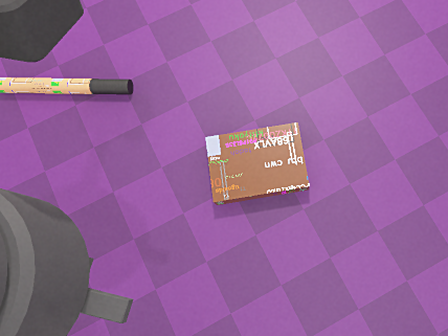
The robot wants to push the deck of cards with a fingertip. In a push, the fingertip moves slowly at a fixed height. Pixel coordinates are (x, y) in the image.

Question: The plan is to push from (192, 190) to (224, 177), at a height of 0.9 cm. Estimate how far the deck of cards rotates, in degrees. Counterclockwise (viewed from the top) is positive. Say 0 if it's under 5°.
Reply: 0
